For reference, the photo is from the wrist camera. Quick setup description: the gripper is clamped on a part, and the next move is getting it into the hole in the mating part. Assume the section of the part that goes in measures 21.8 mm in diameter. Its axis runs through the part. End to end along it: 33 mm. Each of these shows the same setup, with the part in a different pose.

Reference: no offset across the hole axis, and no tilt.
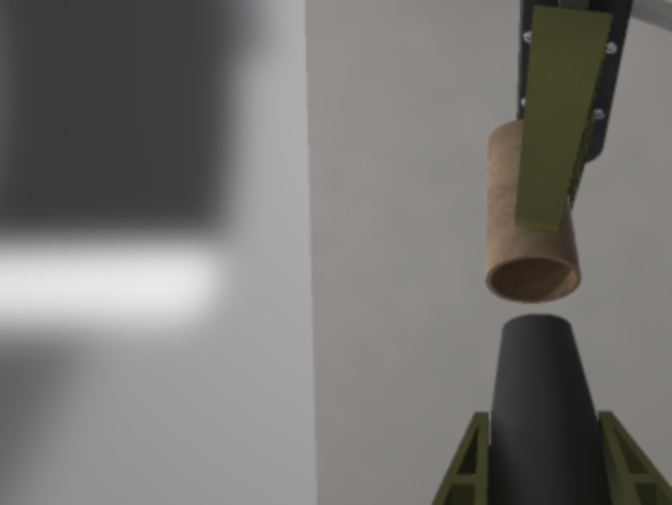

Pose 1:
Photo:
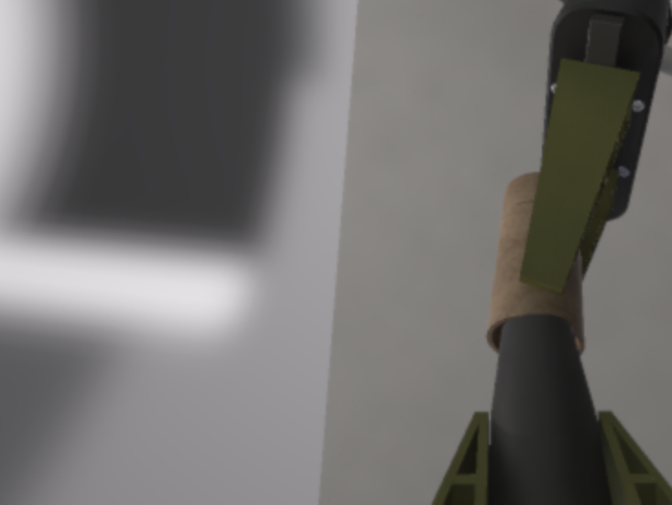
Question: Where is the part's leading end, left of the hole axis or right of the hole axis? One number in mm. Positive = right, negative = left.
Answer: 0.3

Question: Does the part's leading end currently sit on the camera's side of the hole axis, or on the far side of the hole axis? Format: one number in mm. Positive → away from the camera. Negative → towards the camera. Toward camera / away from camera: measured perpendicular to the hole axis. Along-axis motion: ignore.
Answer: -9.4
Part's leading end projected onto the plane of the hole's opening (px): [537, 322]

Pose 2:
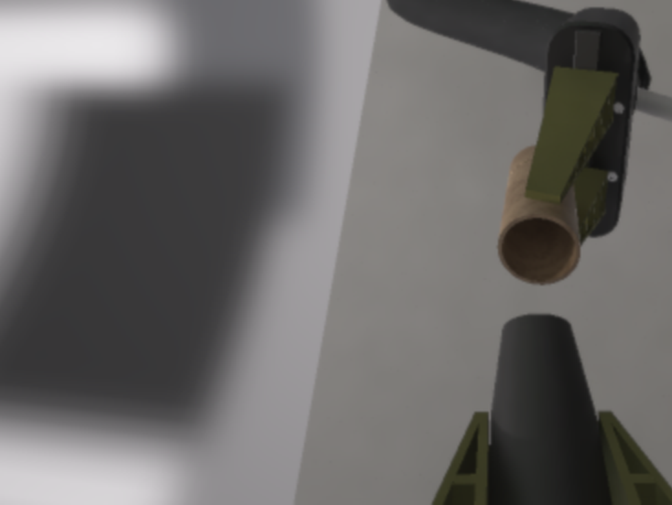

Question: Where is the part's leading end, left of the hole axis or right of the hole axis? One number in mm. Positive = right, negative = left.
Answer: 0.1

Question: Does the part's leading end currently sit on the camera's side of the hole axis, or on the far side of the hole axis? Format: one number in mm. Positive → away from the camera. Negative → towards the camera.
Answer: -0.1
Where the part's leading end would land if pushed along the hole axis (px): [538, 250]

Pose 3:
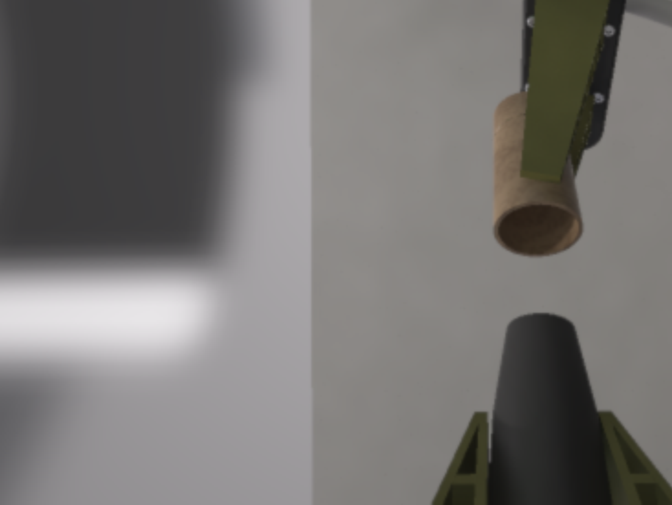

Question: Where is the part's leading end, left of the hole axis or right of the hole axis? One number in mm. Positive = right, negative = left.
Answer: -1.6

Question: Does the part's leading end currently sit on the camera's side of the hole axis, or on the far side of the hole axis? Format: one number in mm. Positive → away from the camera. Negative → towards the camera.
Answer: 5.4
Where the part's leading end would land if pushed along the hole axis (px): [533, 242]

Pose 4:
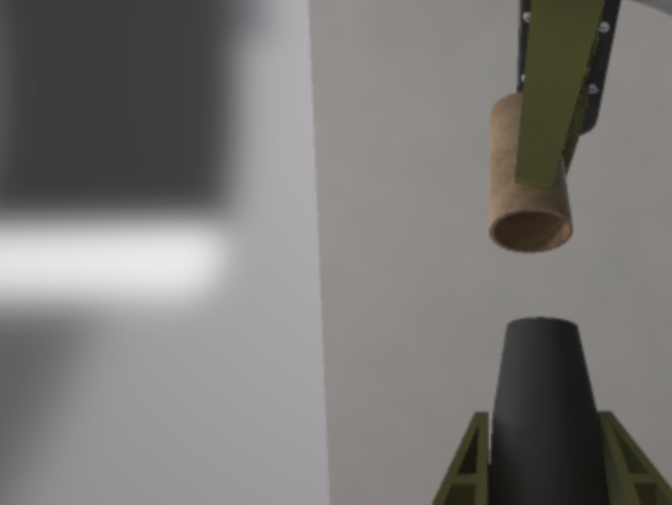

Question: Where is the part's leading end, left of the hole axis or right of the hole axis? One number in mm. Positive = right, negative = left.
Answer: 1.0

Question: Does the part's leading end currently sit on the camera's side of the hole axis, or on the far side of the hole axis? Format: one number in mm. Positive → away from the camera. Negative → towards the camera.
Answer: -8.6
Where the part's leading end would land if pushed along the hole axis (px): [533, 215]
